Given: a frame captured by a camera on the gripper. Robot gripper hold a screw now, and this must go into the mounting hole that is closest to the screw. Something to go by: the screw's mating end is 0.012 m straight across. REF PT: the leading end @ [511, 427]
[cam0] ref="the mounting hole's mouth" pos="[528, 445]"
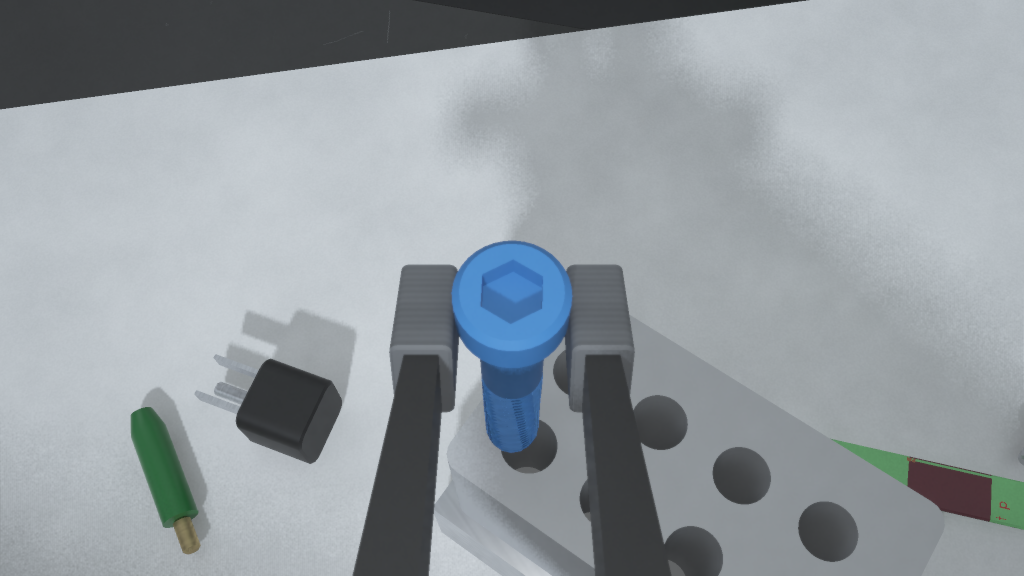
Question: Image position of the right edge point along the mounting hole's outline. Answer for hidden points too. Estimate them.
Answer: [557, 445]
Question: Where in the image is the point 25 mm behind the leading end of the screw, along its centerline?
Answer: [511, 394]
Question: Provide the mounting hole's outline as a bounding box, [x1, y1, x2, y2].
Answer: [500, 417, 557, 473]
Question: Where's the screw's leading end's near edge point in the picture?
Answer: [511, 452]
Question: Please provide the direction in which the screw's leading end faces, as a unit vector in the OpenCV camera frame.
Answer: [0.00, 0.40, 0.91]
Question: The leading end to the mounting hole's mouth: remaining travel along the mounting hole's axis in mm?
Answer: Hard to tell when looking along the axis: roughly 0 to 15 mm. A side view would settle it.
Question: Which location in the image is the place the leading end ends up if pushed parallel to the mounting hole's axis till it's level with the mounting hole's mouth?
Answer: [512, 432]
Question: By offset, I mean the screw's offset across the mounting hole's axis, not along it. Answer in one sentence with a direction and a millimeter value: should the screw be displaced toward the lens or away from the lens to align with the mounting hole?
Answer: It should be displaced 3.1 mm toward the lens.
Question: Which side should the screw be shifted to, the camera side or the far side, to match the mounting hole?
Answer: The camera side, 3.1 mm.
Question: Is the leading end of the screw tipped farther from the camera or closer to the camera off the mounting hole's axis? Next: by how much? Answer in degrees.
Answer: 0°
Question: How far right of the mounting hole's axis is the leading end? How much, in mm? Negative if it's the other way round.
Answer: -3.9
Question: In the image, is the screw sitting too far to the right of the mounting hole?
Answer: No
